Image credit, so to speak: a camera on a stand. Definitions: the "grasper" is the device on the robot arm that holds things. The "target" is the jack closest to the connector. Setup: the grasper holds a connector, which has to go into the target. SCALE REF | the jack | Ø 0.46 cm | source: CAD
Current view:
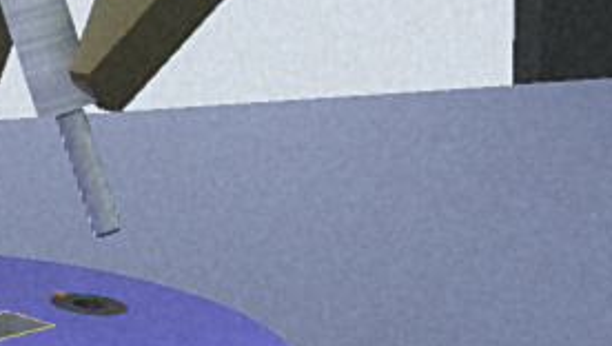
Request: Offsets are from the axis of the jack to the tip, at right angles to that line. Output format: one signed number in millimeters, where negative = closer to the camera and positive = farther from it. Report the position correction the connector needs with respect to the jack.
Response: -3.0

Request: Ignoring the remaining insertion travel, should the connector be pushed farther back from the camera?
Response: No.

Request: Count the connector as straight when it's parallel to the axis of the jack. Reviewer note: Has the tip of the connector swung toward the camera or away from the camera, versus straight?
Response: The tip has swung 7° toward the camera.

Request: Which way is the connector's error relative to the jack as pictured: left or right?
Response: Right

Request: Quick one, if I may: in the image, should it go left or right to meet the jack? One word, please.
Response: left
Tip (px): [108, 234]
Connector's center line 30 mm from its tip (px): [41, 25]
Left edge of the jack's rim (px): [71, 302]
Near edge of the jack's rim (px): [88, 309]
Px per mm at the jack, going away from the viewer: 2.0
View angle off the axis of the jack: 75 degrees
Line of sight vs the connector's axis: 84 degrees
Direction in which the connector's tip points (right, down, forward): [0.27, 0.95, 0.13]
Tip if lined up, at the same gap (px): [98, 238]
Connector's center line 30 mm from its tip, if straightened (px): [139, 21]
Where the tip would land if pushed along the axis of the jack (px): [99, 299]
